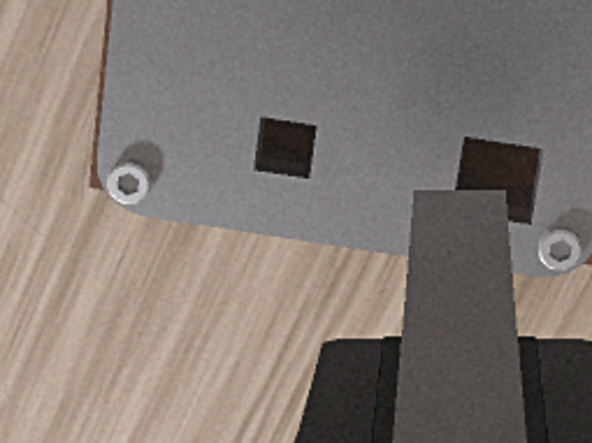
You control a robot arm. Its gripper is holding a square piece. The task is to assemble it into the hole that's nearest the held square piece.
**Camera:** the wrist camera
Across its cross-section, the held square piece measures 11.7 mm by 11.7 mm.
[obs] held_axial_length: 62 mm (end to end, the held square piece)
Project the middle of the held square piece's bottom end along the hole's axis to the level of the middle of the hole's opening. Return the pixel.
(463, 159)

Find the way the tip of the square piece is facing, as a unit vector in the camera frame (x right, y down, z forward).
[0.00, -0.28, 0.96]

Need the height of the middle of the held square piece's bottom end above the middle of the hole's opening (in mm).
30.3 mm

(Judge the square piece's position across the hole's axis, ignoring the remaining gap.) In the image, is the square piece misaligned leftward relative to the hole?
Yes

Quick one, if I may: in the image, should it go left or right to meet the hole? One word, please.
right

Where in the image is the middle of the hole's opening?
(497, 180)

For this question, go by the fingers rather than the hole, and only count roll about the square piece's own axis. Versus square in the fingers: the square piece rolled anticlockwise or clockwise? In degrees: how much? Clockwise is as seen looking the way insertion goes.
0.0°

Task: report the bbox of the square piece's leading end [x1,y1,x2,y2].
[413, 190, 505, 274]

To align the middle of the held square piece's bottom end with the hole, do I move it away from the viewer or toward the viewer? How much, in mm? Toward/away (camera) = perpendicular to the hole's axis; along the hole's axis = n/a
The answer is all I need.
Away, 3.2 mm

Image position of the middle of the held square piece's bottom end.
(459, 232)

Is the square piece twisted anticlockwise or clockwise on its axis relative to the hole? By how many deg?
Anticlockwise, 8.9°

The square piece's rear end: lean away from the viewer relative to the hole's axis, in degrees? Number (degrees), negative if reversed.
+2.5

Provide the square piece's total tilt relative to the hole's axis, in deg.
2.8°
